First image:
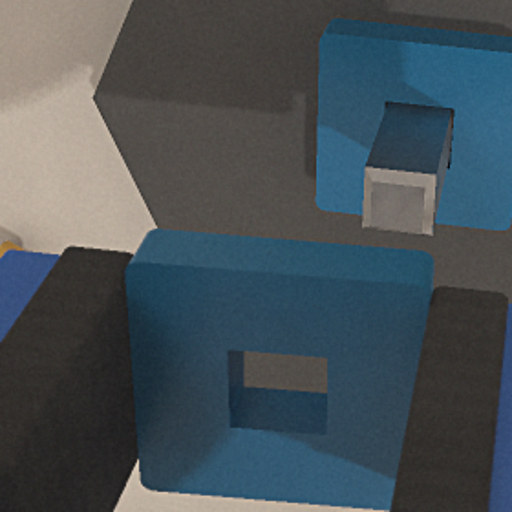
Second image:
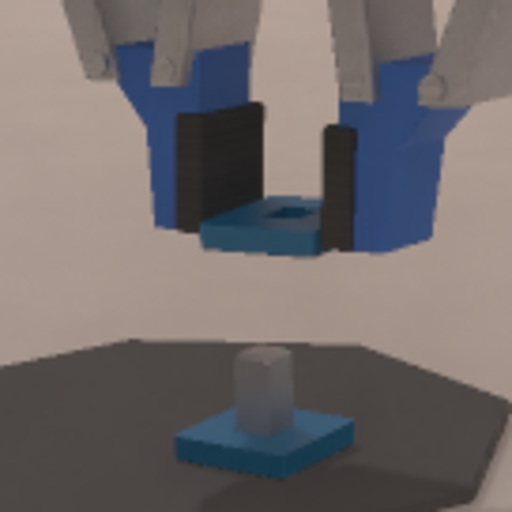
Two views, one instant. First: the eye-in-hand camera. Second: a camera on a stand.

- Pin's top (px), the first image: x=397, y=207
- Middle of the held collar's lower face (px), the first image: x=290, y=353
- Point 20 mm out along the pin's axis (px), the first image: x=359, y=339
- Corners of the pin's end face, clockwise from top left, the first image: x=372, y=181, x=425, y=187, x=422, y=232, x=370, y=226
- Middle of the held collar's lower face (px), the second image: x=293, y=238
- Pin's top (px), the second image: x=262, y=349
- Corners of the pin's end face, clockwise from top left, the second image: x=241, y=351, x=258, y=343, x=284, y=347, x=266, y=355
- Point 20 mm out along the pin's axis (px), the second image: x=260, y=241
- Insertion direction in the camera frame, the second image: [0.07, 0.92, 0.39]
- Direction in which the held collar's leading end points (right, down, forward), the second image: [0.10, 0.93, 0.37]
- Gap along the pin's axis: 0.0207 m
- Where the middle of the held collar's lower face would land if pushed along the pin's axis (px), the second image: x=295, y=351
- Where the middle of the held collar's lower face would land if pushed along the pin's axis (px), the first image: x=341, y=214
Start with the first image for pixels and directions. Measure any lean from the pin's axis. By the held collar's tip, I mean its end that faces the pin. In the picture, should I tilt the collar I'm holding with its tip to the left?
No
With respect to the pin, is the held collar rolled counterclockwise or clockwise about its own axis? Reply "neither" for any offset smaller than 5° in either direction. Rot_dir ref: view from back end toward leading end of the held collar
neither
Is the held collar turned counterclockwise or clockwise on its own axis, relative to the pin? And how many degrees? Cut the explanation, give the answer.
Counterclockwise, 1°
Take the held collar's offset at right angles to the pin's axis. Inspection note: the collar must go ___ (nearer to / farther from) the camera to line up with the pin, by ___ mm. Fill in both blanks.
Nearer to, 3.1 mm
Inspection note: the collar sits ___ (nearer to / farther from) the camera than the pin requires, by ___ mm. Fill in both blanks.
Farther from, 3.1 mm
